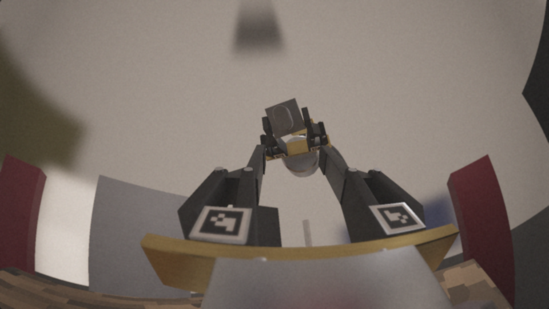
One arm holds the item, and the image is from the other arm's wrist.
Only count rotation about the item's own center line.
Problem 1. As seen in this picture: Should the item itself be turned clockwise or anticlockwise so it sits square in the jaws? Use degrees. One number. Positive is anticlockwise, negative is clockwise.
-7
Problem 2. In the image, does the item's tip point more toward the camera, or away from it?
toward
